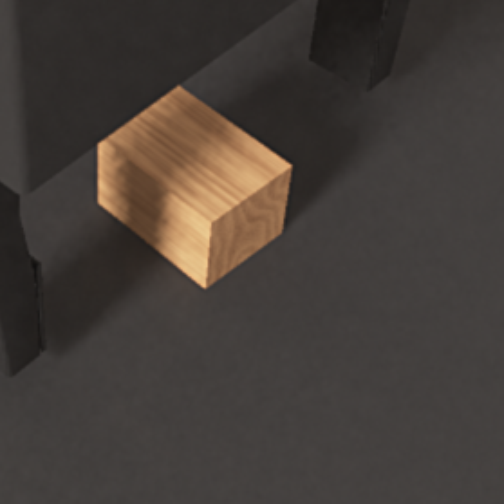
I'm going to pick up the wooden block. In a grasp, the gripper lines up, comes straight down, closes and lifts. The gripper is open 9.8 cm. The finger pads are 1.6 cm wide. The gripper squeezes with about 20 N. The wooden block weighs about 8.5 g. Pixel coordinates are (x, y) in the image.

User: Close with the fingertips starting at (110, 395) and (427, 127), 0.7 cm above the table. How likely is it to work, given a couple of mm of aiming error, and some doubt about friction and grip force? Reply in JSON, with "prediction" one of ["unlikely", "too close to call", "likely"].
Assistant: {"prediction": "too close to call"}
